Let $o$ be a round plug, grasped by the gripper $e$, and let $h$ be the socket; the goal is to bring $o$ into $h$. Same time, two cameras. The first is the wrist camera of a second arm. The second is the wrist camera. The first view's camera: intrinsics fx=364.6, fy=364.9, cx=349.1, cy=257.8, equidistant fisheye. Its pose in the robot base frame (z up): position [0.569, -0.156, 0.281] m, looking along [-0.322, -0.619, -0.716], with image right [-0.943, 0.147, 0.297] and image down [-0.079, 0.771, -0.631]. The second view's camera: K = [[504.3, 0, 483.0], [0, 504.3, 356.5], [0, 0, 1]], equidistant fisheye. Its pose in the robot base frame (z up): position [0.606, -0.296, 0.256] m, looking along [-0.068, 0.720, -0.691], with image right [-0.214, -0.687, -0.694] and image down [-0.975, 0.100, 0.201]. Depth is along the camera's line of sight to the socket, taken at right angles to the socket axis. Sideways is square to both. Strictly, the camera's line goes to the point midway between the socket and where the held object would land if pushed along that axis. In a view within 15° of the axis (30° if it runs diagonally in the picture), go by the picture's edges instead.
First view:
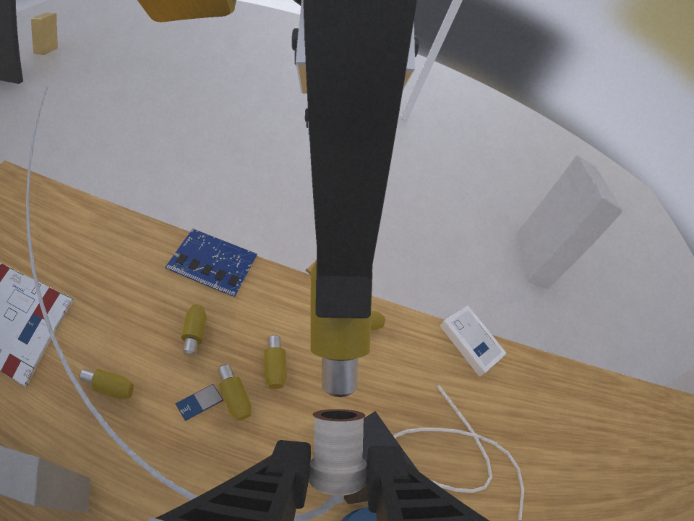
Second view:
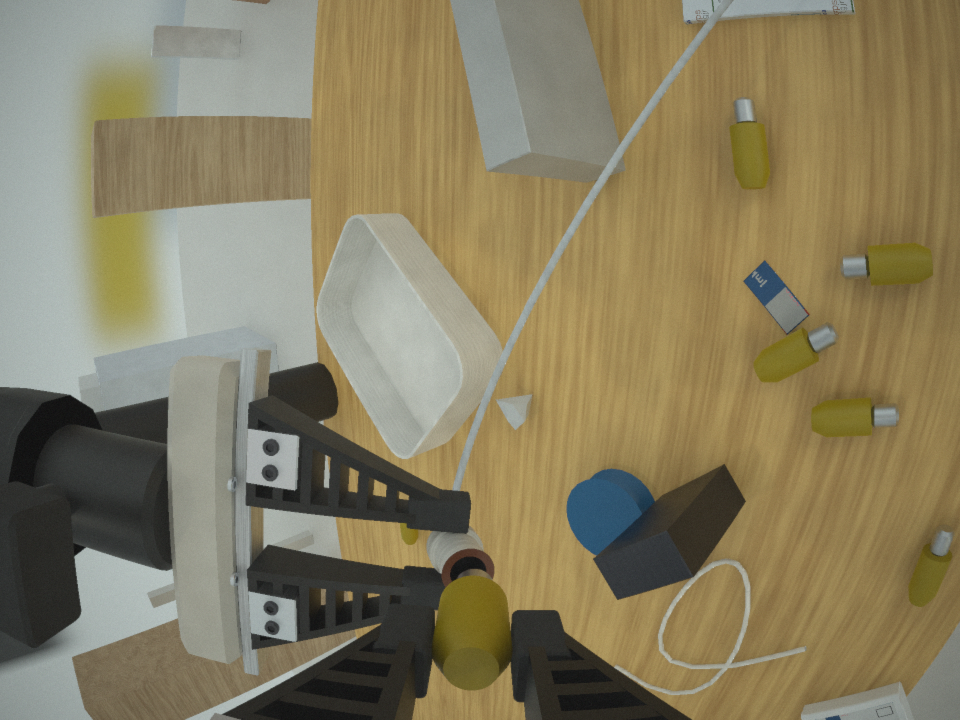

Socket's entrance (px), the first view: (339, 414)
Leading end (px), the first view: (339, 391)
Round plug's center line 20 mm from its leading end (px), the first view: (340, 330)
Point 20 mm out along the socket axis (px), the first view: (340, 352)
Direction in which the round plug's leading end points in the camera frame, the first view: [-0.02, 1.00, 0.07]
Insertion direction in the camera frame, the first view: [-0.02, 0.98, -0.19]
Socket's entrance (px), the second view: (468, 573)
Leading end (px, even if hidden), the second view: (474, 583)
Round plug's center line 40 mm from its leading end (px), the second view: (471, 658)
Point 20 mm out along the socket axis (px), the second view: (485, 603)
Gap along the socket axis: 7.5 mm
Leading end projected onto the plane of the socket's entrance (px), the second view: (468, 573)
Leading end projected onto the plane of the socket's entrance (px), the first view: (339, 414)
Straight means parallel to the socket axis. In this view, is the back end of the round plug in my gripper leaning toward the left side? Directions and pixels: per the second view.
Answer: Yes
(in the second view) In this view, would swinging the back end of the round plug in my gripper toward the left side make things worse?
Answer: Yes
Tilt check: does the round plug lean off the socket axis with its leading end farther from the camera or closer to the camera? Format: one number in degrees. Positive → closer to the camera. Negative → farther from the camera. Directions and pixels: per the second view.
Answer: -7.9
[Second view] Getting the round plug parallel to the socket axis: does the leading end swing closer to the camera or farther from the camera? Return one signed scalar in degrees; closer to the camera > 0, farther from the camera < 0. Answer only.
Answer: 7.9
